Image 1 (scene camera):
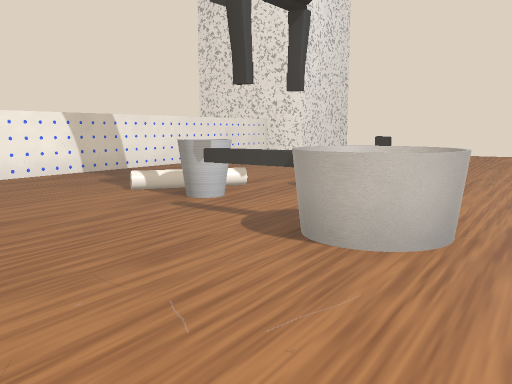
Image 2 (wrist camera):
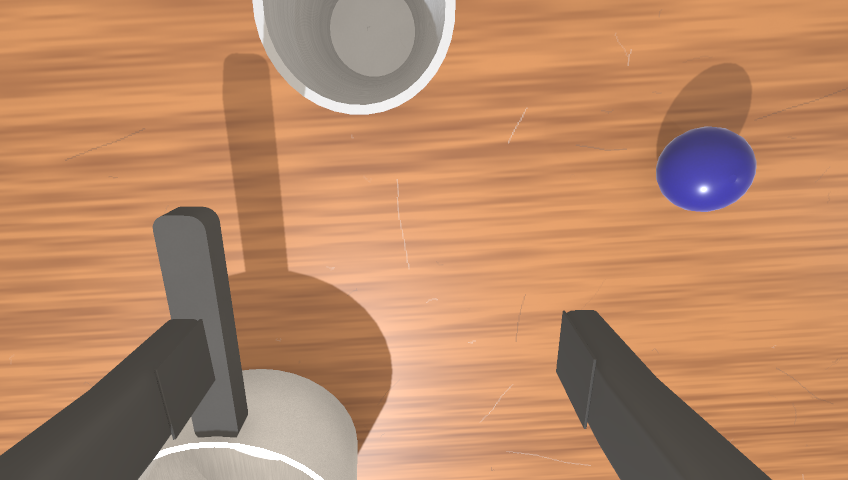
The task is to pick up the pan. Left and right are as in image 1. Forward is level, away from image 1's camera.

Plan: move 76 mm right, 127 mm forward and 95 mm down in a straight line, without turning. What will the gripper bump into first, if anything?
Nothing
